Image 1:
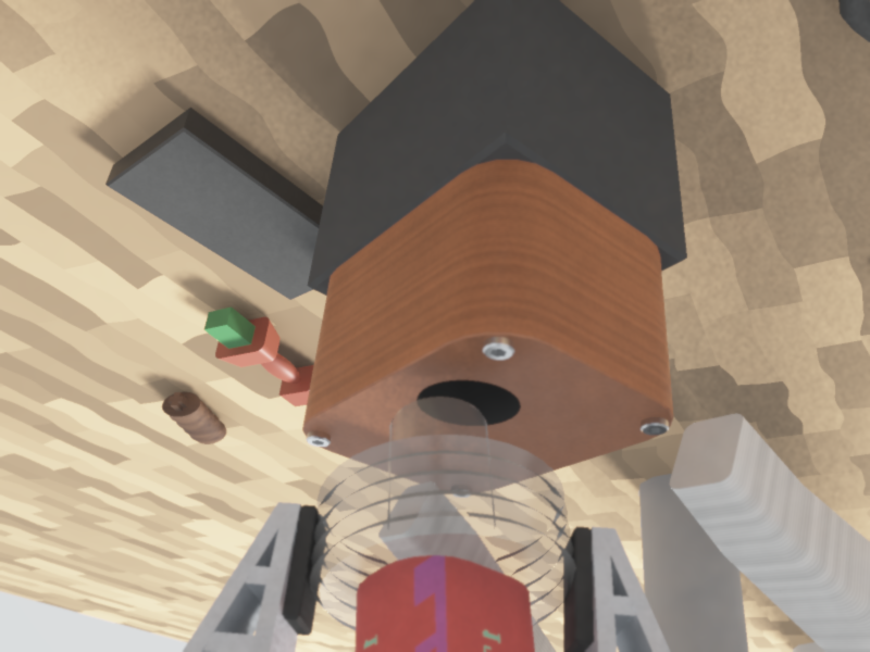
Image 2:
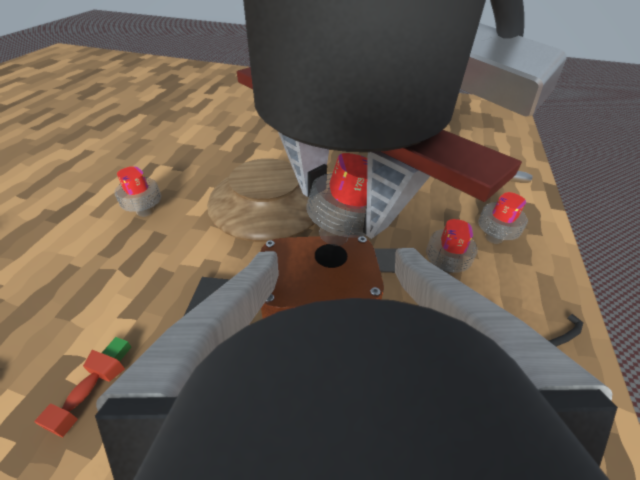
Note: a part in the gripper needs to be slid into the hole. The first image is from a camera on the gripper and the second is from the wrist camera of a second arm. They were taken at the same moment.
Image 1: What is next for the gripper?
Swing the part's back end 6° to the left and 13° further from the camera, pivoting on its tip. Shift the part 5 mm to the right and 6 mm further from the camera. Then slide it straight in.
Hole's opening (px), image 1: (468, 404)
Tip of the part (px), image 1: (438, 425)
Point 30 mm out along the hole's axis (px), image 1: (456, 580)
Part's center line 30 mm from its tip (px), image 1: (444, 604)
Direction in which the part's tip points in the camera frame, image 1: [-0.02, -0.72, 0.70]
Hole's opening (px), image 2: (331, 255)
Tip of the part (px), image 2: (333, 236)
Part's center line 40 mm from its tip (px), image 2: (356, 172)
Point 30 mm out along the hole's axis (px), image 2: (333, 212)
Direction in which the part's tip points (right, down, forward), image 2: [-0.25, 0.75, 0.61]
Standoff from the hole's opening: 7 mm
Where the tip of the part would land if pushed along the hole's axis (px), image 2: (332, 245)
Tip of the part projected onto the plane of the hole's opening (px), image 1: (441, 386)
